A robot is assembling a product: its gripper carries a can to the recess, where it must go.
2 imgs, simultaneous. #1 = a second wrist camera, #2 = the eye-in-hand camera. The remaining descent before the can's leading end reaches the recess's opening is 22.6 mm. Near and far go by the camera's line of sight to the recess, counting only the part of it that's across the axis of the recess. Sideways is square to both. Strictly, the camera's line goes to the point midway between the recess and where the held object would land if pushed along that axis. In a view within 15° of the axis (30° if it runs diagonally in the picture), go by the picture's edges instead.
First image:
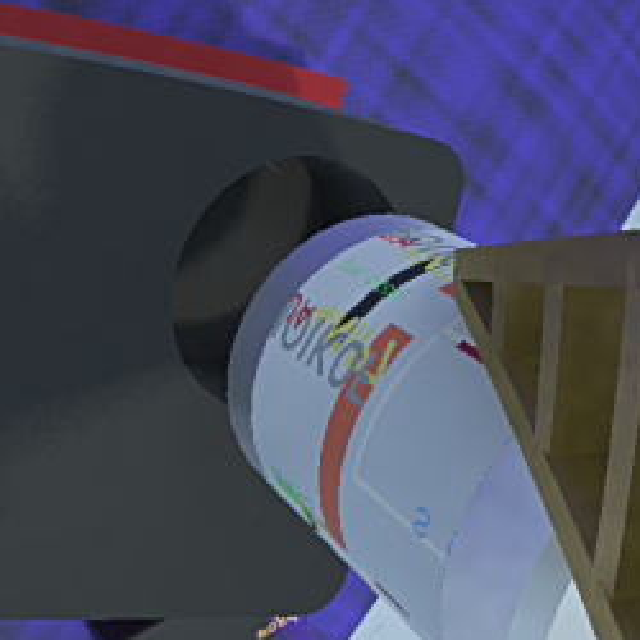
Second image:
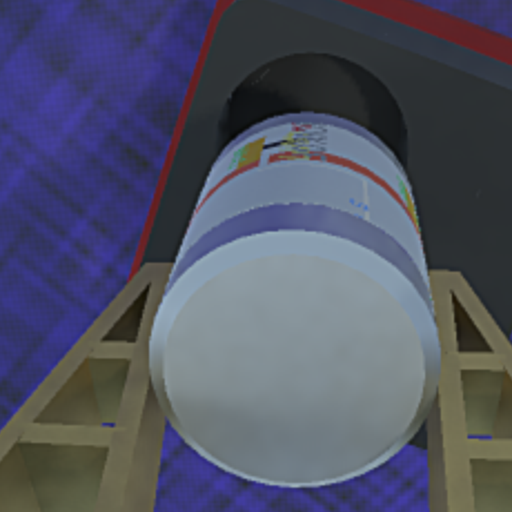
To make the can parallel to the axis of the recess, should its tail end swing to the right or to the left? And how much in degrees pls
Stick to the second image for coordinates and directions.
0°
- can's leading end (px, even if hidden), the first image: (358, 357)
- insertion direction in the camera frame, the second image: [0.05, -0.41, 0.91]
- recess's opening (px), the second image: (311, 148)
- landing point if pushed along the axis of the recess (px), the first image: (262, 297)
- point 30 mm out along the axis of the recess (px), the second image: (305, 196)
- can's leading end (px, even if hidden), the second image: (307, 211)
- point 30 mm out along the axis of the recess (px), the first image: (431, 370)
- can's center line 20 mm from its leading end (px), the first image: (458, 430)
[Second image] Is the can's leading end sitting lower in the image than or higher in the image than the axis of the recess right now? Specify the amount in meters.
0.0048 m lower
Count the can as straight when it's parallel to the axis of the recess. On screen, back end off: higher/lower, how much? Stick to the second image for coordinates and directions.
Lower, 3°
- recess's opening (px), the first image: (294, 289)
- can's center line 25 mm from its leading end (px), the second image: (302, 273)
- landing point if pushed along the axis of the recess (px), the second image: (312, 173)
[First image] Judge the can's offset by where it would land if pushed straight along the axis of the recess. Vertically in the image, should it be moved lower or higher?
Higher
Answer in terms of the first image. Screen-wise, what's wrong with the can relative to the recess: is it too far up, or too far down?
It's too far down on the screen.
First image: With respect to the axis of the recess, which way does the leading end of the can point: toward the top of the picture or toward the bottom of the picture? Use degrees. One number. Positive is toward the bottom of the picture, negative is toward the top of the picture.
-2
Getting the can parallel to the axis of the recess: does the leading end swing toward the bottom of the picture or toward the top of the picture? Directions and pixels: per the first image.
down
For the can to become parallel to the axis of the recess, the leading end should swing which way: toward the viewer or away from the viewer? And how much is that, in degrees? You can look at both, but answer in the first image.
2° toward
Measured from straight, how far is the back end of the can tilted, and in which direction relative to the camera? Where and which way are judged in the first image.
2°, toward the camera
